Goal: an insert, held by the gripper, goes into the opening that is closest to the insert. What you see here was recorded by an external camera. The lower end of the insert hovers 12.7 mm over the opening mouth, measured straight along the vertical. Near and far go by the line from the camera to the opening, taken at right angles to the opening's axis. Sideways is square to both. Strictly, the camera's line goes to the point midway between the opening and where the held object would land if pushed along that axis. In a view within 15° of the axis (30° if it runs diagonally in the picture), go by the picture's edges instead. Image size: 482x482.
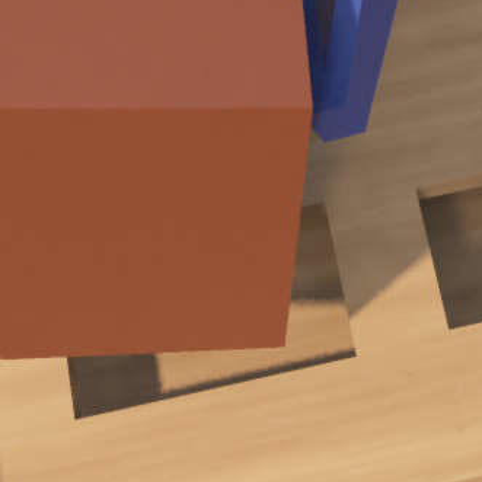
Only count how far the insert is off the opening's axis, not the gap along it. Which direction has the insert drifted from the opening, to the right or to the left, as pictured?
It has drifted to the left.
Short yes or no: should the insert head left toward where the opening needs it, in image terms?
No
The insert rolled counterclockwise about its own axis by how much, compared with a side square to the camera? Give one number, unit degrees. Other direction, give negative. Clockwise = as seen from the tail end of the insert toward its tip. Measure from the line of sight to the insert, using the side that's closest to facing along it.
-1.6
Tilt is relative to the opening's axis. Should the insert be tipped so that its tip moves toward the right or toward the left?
Its tip should move toward the right.
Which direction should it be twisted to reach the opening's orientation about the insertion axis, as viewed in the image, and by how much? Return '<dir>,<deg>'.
counterclockwise,5.4
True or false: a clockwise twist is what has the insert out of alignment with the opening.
True
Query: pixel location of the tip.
[143, 281]
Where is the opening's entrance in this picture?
[203, 307]
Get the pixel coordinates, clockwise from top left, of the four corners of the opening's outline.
[53, 259], [324, 201], [356, 356], [74, 420]
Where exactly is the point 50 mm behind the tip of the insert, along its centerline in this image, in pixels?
[125, 48]
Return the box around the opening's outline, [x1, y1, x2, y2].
[53, 201, 356, 420]
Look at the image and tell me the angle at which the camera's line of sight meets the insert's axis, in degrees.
27.4 degrees
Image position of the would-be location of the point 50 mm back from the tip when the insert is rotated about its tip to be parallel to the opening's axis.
[6, 67]
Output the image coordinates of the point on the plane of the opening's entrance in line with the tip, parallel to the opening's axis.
[168, 319]
